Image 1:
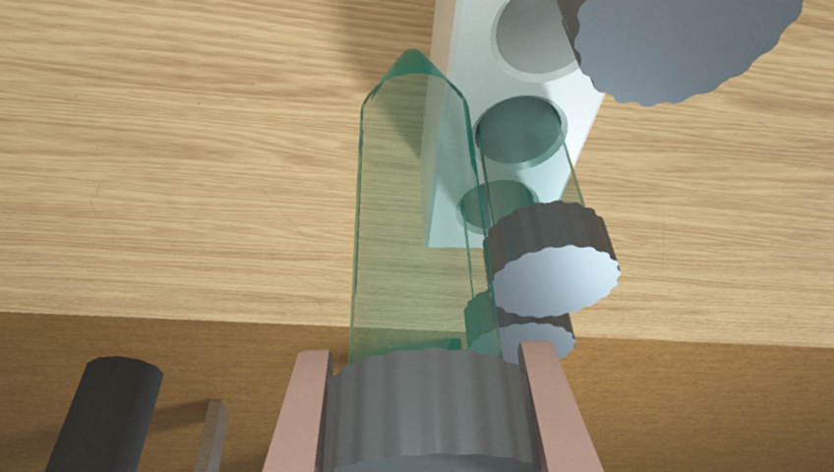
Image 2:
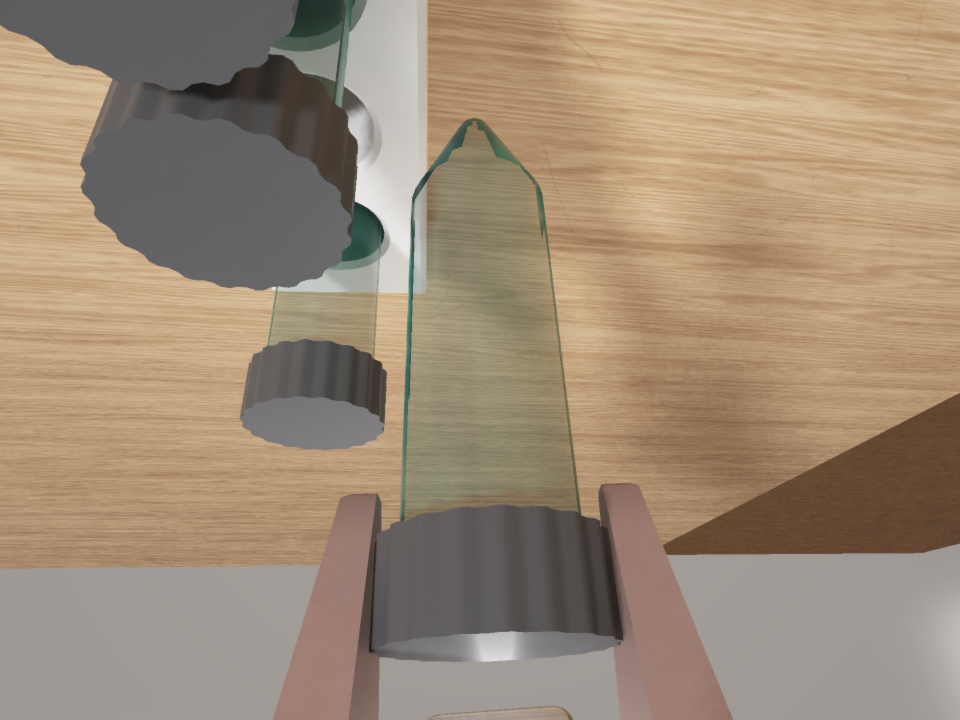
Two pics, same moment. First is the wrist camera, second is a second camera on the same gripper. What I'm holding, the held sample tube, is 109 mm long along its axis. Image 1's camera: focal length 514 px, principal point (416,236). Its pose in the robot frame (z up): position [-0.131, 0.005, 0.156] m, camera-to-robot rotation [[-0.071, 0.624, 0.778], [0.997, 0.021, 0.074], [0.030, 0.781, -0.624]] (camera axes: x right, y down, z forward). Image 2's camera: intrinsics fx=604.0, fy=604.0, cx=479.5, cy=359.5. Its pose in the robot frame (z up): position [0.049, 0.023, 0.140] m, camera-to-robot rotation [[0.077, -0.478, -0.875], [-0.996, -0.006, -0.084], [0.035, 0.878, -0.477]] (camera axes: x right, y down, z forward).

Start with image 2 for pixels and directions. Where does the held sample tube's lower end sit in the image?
(474,131)

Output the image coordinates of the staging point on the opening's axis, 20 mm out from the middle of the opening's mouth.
(304,194)

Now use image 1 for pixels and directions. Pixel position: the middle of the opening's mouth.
(548,32)

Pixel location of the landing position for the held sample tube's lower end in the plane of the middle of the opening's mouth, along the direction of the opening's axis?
(411,48)

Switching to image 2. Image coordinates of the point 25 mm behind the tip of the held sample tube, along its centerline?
(477,208)

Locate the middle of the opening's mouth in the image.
(312,132)

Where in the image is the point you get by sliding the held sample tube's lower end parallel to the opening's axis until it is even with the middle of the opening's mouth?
(473,114)

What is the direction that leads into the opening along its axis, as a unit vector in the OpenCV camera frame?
[-0.03, -0.88, 0.48]

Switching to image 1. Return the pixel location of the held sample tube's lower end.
(412,59)

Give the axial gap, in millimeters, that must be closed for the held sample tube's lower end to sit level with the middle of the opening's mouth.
5 mm

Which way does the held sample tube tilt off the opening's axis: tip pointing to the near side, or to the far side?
near side

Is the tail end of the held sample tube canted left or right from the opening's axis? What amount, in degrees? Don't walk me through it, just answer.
1° left

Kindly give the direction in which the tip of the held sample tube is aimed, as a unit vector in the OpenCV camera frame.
[-0.03, -0.81, 0.58]

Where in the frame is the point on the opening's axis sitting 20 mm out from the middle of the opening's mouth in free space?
(563,73)
